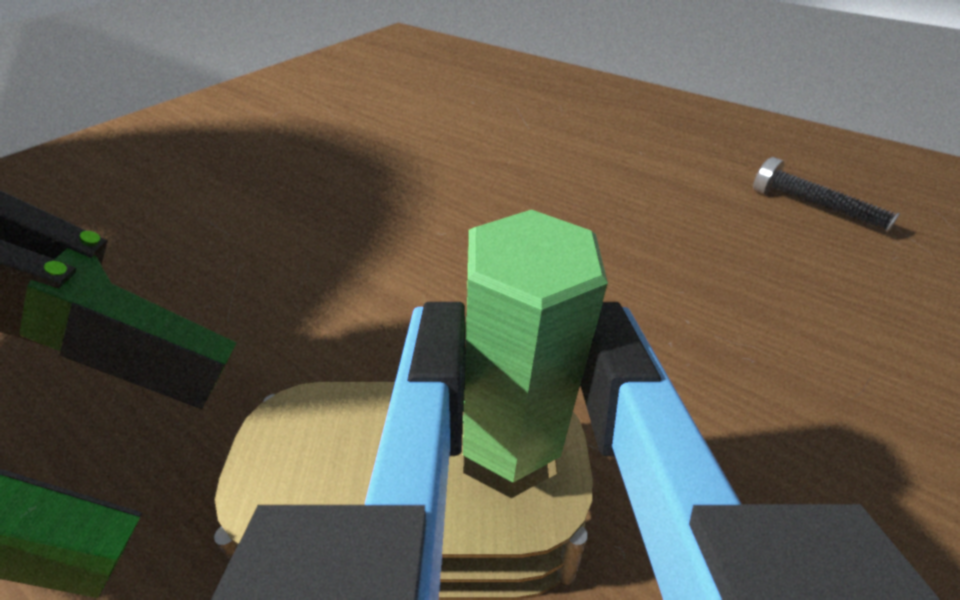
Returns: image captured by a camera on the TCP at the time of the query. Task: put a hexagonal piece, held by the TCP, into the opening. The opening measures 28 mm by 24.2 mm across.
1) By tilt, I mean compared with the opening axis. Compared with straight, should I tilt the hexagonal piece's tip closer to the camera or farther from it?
Closer to the camera.
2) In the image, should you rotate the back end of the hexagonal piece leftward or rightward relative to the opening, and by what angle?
Leftward, 2°
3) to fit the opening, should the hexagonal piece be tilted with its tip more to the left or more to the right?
right
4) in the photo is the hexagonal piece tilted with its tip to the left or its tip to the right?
left
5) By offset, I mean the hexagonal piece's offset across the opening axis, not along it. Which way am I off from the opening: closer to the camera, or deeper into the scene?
Closer to the camera.
